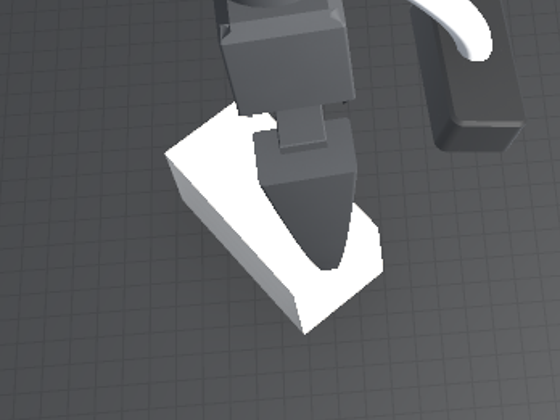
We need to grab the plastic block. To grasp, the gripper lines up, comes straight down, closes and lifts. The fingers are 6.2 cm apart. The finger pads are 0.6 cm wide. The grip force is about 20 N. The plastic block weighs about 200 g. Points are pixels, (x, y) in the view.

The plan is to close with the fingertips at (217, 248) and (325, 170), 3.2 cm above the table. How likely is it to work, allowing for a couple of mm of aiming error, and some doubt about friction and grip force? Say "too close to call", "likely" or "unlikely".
likely
